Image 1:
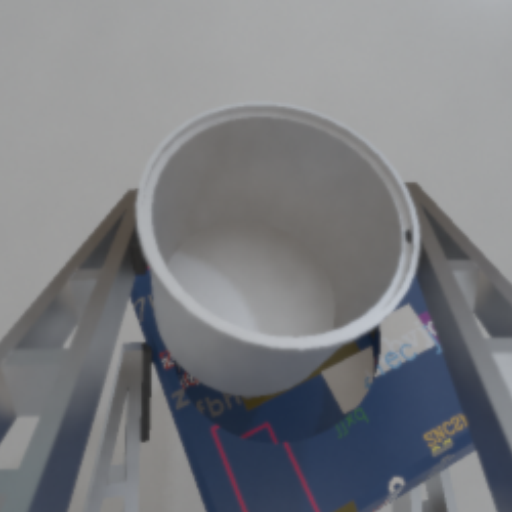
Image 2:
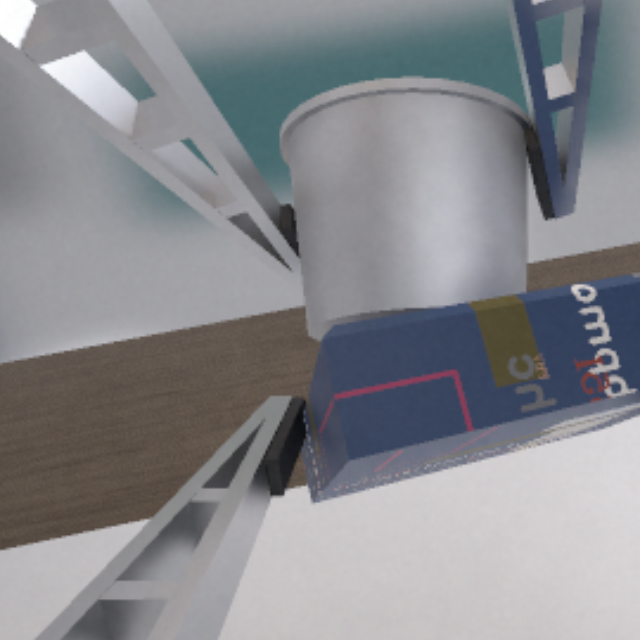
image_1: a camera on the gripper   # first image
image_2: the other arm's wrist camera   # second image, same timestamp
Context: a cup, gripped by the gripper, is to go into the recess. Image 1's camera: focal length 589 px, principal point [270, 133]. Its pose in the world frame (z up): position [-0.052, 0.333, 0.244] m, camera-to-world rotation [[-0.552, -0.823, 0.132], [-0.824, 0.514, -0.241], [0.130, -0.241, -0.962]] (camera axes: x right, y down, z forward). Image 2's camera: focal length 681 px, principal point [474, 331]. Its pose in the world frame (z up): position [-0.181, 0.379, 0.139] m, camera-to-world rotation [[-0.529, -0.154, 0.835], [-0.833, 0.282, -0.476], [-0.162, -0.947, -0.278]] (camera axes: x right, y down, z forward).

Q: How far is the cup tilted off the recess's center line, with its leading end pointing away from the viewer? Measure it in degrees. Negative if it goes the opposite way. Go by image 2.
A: +4.0

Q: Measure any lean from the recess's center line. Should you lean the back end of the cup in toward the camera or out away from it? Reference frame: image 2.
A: away

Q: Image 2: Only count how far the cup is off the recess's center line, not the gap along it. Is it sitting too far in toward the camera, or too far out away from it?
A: Too far out away from it

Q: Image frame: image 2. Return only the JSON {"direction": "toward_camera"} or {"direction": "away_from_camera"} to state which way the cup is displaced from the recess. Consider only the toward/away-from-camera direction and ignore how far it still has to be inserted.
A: {"direction": "away_from_camera"}

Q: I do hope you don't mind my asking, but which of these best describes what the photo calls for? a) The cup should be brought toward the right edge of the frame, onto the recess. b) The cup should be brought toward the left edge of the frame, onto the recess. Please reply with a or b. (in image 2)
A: a

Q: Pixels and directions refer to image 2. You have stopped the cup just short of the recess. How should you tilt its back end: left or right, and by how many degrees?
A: Left, 11.3°

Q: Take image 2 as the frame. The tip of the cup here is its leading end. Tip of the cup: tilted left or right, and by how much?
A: Left by 11.3°

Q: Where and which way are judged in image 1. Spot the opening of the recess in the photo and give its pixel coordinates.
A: [275, 329]

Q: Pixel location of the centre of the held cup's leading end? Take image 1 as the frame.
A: [248, 299]

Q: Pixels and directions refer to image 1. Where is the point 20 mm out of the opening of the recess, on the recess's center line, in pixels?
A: [274, 288]

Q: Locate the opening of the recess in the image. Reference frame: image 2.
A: [457, 363]

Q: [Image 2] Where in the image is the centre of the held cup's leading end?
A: [418, 330]

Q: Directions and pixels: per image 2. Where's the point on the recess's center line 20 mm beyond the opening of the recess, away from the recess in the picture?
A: [431, 265]

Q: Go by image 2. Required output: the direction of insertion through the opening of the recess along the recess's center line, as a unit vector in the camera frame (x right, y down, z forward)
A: [0.26, 0.94, -0.23]

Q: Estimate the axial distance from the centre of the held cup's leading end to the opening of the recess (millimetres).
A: 9.1

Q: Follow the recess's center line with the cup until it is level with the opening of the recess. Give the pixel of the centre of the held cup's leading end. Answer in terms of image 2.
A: [430, 374]

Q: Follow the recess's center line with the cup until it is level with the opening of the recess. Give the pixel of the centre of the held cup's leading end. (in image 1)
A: [250, 317]

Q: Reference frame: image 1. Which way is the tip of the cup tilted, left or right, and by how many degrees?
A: Left, 11.6 degrees

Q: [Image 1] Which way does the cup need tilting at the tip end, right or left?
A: Right
